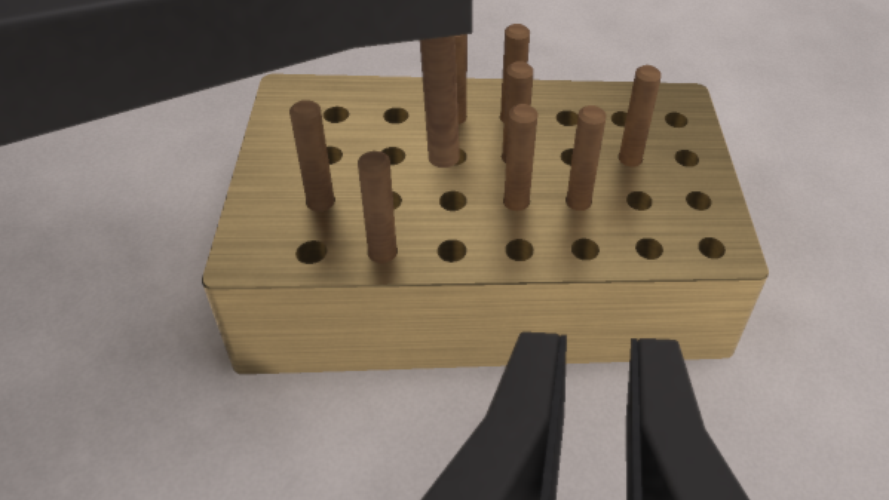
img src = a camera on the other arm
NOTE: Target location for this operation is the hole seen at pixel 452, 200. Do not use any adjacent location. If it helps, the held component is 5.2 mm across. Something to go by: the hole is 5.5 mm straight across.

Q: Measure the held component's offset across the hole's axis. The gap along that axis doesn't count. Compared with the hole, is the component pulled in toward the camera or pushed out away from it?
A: Pulled in
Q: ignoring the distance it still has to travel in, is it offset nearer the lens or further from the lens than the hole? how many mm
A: nearer the lens, 11 mm
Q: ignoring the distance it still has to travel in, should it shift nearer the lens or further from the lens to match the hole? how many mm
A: further from the lens, 11 mm
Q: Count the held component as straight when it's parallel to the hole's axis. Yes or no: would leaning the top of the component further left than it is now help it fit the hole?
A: no
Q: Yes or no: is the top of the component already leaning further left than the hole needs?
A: yes
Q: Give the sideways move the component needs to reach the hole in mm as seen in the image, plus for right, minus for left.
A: +2 mm
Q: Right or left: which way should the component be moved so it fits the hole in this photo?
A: right
